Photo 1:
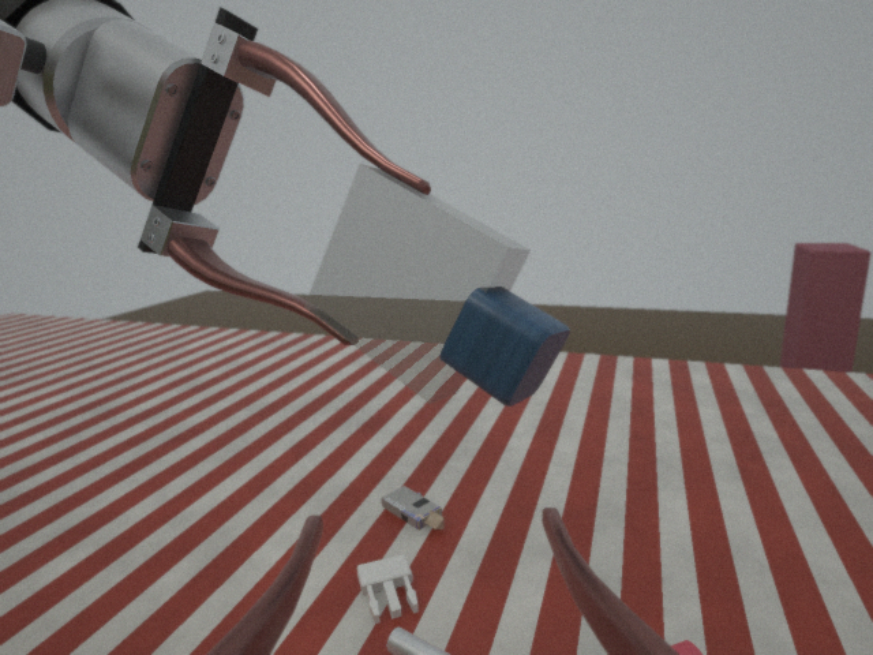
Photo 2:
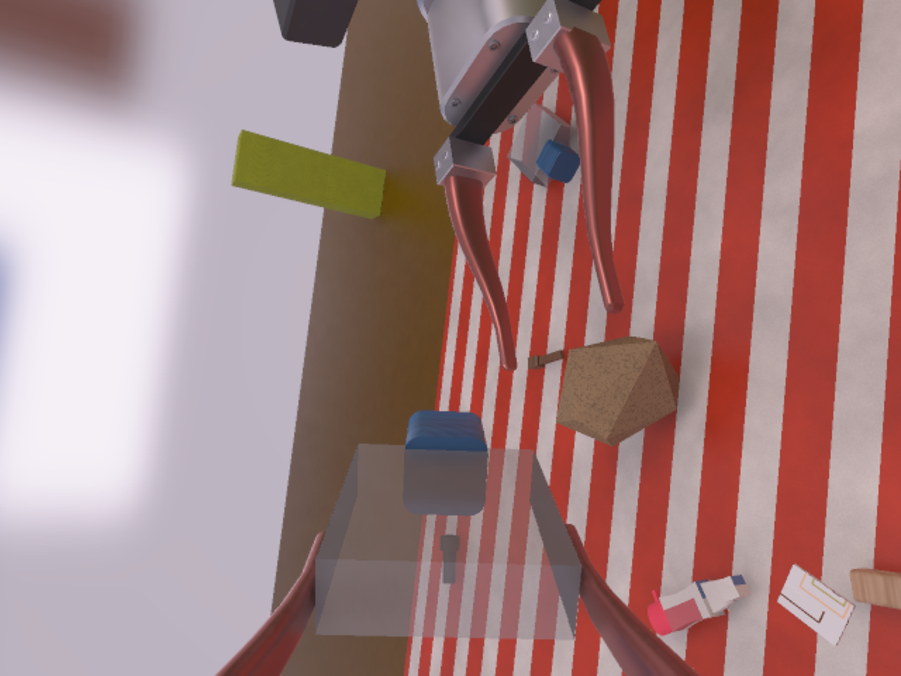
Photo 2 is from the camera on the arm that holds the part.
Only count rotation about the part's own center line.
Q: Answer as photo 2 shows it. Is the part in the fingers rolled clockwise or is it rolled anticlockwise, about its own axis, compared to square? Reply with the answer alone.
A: Clockwise
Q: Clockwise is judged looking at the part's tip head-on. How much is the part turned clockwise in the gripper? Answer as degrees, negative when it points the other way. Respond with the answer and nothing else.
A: -4
